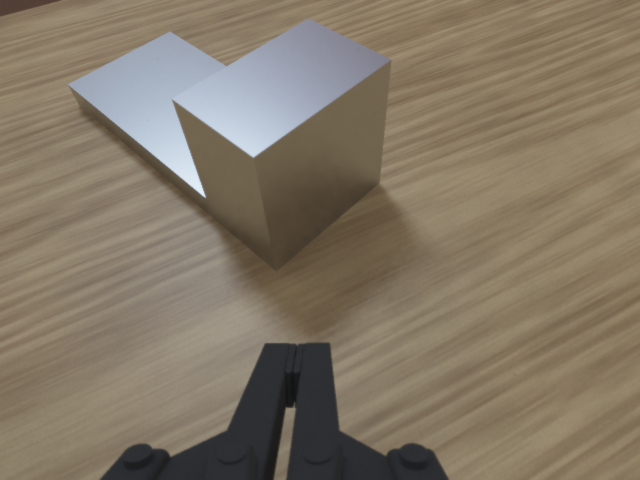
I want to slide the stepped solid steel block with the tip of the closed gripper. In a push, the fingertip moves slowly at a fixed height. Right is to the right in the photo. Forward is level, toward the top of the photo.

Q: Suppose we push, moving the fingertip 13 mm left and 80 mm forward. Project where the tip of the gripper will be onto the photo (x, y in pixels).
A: (268, 143)

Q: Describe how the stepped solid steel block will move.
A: It slides along with almost no turn.
